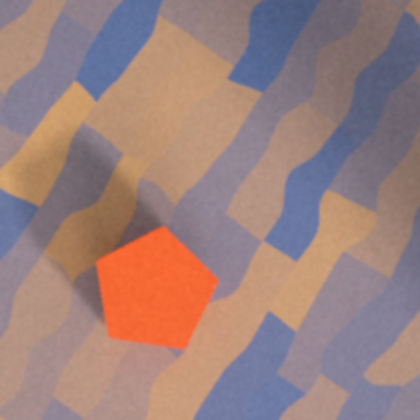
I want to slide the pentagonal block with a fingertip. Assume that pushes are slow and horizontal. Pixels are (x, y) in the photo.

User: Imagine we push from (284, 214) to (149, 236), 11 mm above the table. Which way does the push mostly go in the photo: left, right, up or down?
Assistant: left

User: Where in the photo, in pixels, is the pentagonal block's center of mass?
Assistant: (151, 288)

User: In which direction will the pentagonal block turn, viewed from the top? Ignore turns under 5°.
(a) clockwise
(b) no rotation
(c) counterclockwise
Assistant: c
